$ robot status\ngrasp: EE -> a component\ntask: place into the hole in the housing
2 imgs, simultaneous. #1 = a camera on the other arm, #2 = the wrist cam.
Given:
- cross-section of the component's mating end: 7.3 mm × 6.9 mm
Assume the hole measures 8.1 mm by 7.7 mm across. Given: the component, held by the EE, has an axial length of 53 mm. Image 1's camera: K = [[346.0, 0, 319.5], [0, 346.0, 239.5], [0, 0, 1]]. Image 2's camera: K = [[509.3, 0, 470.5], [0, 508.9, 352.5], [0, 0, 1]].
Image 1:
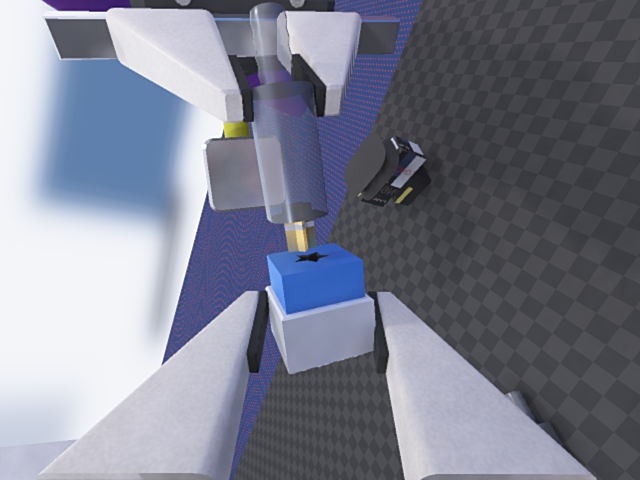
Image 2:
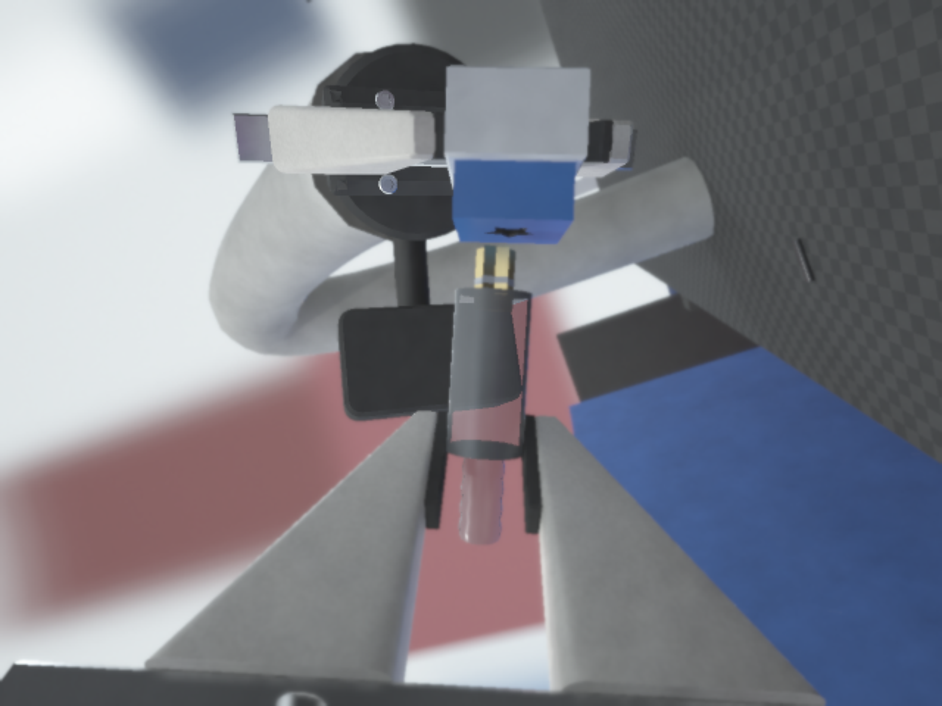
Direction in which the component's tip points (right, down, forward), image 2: [0.06, -1.00, -0.01]
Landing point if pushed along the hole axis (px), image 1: [303, 259]
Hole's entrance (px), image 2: [510, 232]
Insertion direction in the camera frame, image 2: [0.03, -1.00, -0.02]
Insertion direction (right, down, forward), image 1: [0.10, 0.97, 0.23]
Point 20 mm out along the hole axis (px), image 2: [506, 341]
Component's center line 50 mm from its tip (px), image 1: [269, 28]
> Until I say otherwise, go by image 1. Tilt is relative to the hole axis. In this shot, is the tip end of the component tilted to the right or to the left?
It's tilted to the right.
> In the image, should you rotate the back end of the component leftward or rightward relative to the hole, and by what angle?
Rightward, 2°
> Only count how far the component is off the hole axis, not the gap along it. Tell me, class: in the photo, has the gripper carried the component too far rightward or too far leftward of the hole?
It has carried it too far leftward.
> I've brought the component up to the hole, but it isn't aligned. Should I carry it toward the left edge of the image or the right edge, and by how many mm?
The right edge, 2 mm
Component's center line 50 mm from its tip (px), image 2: [480, 518]
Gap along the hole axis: 0.003 m
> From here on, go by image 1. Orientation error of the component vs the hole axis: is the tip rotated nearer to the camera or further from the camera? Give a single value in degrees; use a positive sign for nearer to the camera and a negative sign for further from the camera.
0
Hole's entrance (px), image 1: [311, 257]
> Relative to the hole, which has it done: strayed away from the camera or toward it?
toward
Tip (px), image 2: [496, 248]
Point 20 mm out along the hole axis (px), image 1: [302, 178]
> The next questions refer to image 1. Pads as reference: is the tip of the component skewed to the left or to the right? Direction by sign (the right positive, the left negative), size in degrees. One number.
+1
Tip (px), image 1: [301, 248]
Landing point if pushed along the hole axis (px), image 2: [497, 232]
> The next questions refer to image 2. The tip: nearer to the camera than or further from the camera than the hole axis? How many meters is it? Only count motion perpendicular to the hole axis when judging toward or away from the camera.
Further, 0.001 m
